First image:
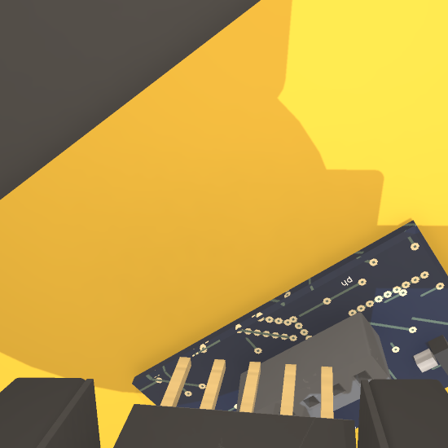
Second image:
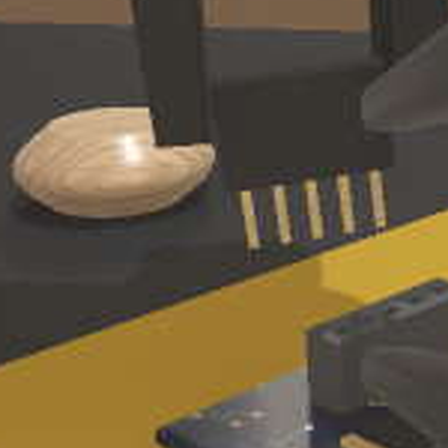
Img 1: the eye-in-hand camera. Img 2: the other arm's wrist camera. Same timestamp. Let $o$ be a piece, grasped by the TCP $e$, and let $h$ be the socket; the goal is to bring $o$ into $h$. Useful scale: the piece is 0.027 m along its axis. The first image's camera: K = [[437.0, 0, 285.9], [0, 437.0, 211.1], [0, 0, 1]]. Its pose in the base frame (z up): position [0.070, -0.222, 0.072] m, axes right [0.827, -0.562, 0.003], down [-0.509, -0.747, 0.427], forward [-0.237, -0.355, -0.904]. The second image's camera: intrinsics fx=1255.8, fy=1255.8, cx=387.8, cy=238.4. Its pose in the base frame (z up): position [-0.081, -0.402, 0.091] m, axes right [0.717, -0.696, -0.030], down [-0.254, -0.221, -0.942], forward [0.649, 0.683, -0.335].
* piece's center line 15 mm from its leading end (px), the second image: (305, 145)
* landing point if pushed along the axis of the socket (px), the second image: (320, 277)
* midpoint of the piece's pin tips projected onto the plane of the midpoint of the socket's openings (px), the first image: (258, 332)
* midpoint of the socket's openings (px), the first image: (311, 403)
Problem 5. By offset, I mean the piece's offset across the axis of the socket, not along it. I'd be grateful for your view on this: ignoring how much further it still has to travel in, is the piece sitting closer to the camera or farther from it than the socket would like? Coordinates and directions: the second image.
farther
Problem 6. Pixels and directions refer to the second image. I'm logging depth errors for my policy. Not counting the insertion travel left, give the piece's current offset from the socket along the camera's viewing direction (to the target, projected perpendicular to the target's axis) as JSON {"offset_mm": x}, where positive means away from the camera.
{"offset_mm": 14.3}
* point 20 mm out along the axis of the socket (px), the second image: (386, 181)
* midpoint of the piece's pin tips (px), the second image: (317, 236)
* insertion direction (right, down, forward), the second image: [0.03, 0.94, 0.34]
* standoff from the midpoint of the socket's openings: 7.1 mm
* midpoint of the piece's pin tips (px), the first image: (255, 365)
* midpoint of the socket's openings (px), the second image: (390, 309)
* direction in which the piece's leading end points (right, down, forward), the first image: [0.08, -0.43, 0.90]
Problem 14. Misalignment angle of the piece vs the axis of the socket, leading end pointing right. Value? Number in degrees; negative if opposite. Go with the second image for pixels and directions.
5
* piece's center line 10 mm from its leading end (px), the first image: (243, 426)
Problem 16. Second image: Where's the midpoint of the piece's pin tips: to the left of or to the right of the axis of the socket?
left
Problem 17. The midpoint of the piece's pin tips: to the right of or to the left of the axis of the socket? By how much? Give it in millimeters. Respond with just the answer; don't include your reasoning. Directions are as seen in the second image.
10.8 mm left
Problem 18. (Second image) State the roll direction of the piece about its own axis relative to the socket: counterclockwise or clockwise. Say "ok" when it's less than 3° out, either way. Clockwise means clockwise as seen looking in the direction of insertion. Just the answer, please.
clockwise
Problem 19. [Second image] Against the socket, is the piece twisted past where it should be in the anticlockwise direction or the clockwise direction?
clockwise
